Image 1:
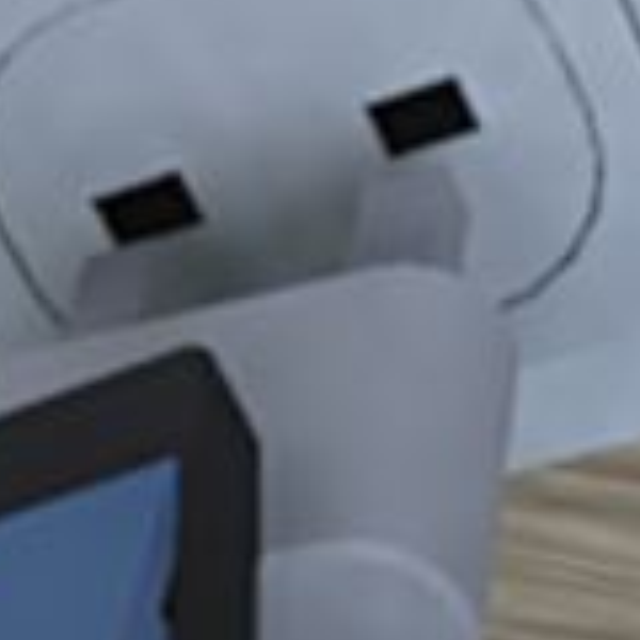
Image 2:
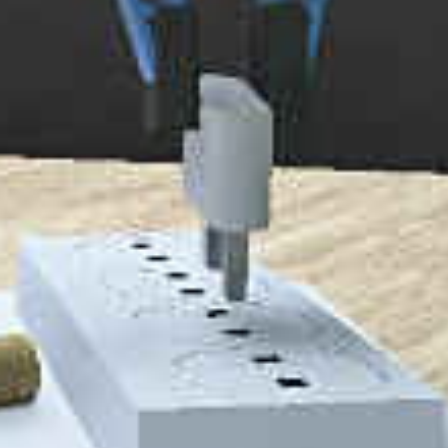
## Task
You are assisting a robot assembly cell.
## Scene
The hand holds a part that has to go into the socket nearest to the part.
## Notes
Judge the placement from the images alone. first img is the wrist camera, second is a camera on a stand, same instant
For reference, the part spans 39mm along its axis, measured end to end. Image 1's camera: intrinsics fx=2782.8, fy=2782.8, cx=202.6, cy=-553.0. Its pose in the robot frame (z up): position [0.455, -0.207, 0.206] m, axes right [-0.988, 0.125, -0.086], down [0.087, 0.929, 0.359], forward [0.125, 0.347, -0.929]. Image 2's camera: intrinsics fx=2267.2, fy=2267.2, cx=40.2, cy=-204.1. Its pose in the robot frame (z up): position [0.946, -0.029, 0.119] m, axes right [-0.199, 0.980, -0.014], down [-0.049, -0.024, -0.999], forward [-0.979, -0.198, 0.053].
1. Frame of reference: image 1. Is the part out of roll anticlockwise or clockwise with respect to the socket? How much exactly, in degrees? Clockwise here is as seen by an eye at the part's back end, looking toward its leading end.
0°

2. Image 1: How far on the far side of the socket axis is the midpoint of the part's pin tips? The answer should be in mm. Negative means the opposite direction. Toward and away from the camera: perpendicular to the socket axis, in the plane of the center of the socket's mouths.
-1

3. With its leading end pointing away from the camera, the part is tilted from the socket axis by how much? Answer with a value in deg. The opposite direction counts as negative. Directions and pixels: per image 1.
-4

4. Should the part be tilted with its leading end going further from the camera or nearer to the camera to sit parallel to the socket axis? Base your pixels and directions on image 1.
Further
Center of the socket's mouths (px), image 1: (283, 164)
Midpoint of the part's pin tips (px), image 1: (275, 229)
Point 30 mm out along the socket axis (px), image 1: (255, 450)
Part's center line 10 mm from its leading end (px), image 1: (249, 328)
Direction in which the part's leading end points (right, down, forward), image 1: [0.19, -0.41, 0.89]
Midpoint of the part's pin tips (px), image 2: (223, 281)
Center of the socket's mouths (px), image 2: (226, 322)
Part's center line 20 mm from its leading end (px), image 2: (225, 185)
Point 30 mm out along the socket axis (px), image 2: (224, 175)
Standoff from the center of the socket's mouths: 8 mm
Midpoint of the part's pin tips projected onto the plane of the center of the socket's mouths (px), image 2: (224, 322)
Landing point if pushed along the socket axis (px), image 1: (282, 158)
